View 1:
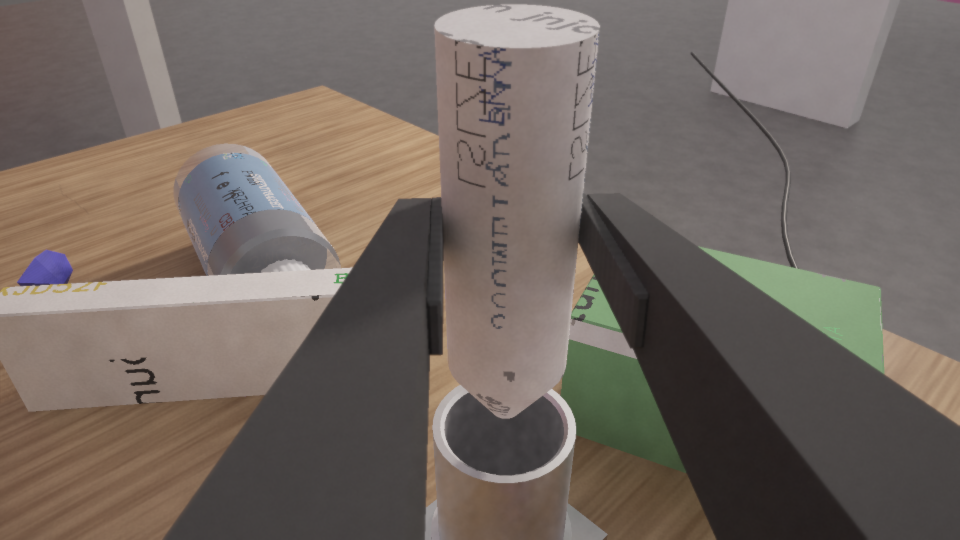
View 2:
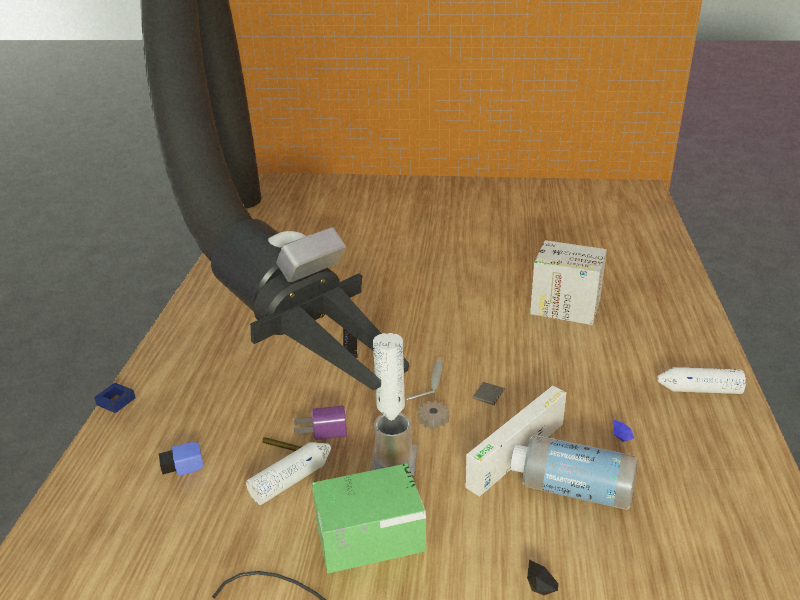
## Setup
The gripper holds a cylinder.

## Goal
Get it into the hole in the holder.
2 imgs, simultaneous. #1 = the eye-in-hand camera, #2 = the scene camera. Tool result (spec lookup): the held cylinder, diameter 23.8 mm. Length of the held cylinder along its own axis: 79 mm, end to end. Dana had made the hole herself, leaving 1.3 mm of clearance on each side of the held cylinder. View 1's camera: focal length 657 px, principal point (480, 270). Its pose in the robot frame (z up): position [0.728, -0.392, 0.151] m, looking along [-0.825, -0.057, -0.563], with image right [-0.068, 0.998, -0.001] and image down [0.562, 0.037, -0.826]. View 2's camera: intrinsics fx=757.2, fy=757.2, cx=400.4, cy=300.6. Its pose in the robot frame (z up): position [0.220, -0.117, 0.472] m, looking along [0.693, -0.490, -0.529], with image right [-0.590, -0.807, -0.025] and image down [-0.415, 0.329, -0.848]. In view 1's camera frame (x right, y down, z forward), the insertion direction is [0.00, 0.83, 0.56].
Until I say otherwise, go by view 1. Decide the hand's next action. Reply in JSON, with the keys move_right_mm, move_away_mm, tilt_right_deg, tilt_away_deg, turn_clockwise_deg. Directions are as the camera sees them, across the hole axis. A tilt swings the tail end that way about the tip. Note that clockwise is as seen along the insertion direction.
{"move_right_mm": -0.2, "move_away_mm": 1.0, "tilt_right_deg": 0, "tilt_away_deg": 0, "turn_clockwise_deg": 0}
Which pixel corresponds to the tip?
(505, 407)
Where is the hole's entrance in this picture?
(504, 423)
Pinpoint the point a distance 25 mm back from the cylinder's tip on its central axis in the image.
(508, 316)
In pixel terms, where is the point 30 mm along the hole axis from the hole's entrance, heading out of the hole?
(507, 316)
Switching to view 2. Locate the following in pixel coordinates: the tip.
(391, 417)
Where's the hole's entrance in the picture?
(392, 423)
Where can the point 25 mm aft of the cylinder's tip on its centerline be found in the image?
(390, 394)
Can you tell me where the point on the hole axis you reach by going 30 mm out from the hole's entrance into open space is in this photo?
(391, 396)
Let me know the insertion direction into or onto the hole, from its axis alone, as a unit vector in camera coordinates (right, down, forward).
[0.02, 0.85, 0.53]
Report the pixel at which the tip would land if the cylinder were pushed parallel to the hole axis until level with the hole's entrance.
(391, 423)
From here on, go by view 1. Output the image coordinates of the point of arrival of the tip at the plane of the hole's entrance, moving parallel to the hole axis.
(504, 427)
